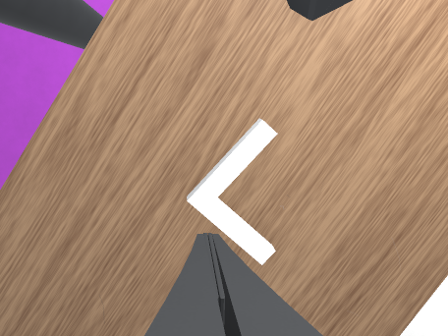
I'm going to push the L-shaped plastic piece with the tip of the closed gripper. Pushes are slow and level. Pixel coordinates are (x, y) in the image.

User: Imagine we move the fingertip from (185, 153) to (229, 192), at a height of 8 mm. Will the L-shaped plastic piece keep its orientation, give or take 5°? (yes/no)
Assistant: yes
